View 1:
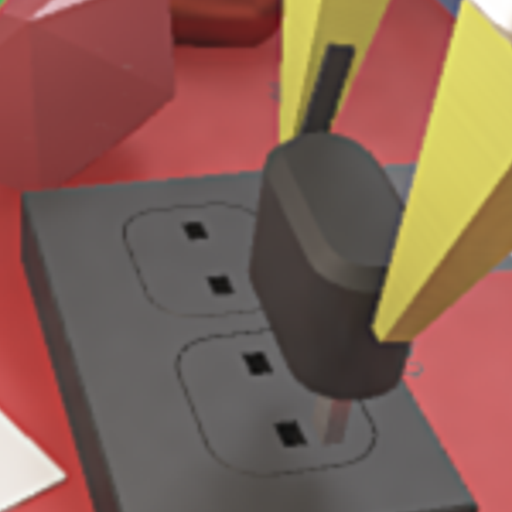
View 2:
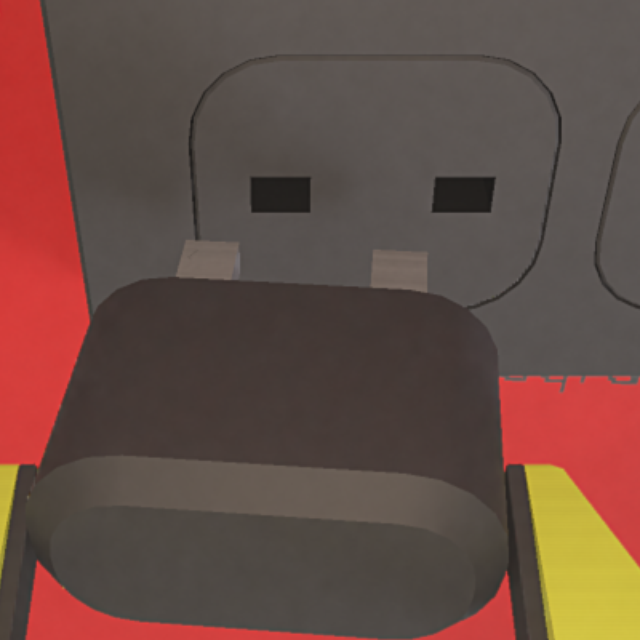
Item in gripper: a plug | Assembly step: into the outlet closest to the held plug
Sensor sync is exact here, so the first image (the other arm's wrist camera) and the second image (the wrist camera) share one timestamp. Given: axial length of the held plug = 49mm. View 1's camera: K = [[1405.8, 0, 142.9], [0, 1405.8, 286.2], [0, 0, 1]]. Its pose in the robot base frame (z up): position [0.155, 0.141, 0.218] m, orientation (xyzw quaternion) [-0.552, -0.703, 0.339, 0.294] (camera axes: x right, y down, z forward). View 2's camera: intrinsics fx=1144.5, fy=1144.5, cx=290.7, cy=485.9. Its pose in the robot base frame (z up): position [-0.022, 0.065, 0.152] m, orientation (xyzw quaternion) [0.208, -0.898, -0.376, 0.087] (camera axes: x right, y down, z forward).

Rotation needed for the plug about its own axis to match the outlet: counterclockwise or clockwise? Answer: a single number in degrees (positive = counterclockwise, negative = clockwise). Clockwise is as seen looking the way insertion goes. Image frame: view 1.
0
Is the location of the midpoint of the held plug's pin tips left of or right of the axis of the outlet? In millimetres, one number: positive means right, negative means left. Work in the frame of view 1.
+6.8
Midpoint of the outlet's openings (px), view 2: (371, 195)
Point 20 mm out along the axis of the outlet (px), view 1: (283, 320)
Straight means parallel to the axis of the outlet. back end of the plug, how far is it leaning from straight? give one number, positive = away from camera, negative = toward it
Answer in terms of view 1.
-5°
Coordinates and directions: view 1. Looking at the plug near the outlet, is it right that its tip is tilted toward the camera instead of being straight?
No
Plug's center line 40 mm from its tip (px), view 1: (340, 236)
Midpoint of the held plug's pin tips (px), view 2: (306, 258)
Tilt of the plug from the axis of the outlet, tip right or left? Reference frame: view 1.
Left
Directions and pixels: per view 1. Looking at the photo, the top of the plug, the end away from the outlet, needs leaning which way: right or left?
left
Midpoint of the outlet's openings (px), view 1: (273, 397)
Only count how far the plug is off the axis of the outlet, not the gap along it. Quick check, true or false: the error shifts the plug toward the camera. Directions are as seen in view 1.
True
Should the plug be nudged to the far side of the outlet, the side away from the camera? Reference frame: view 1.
Yes
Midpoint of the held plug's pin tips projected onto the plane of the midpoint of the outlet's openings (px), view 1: (304, 421)
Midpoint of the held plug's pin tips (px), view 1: (308, 392)
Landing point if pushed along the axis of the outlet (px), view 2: (305, 223)
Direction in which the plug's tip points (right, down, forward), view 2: [0.09, -0.71, 0.70]
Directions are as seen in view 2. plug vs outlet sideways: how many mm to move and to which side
8.2 mm, right
